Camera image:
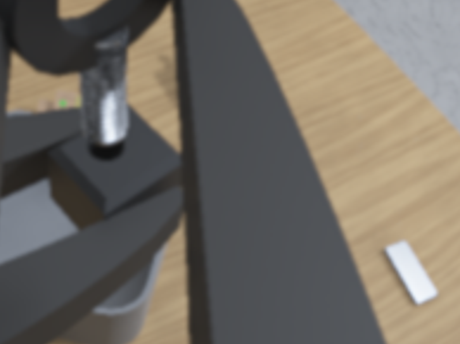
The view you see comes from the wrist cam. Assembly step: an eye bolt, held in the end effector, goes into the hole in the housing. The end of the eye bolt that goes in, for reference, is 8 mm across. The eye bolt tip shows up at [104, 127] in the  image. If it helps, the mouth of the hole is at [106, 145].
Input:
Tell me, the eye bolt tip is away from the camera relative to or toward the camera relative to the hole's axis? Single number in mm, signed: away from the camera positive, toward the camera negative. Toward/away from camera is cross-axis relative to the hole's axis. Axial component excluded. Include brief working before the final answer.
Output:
Leading end at [104, 127], hole at [106, 145]
Gap along the axis ≈ 30.0 mm
Pushed straight in, it lands at [100, 215]
Its miss has a component of 69.9 px toward the camera
Scale that way ≈ 3.95 px/mm
Offset = 69.9 / 3.95 = 17.7 mm
Answer: -17.7
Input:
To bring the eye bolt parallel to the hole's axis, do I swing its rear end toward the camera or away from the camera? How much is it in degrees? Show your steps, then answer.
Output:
If it were straight, the eye bolt would be seen about 37° from end-on
It's seen about 37° from end-on
Its rear end leans 37 - 37 = 0°
Answer: 0 degrees
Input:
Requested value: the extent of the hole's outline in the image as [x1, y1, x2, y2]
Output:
[87, 130, 124, 161]
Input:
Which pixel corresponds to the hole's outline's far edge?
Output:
[106, 130]
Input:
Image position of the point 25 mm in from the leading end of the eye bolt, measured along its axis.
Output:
[101, 26]
